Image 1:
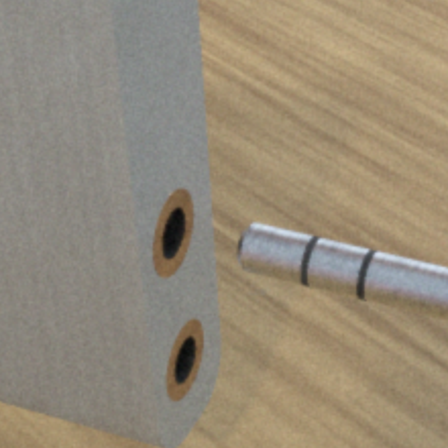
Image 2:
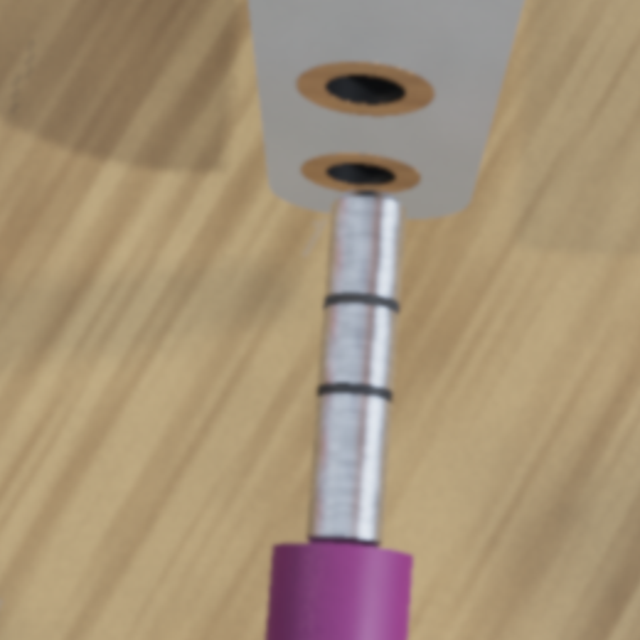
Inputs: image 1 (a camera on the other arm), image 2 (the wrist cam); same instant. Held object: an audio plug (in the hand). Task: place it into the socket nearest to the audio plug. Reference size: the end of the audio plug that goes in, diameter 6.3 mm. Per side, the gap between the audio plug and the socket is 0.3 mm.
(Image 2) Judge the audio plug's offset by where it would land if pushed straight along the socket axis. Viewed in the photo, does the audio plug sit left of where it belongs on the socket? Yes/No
No
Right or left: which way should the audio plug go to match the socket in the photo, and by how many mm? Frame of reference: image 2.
Left, 1 mm
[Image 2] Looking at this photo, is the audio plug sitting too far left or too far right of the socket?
It's sitting too far right.
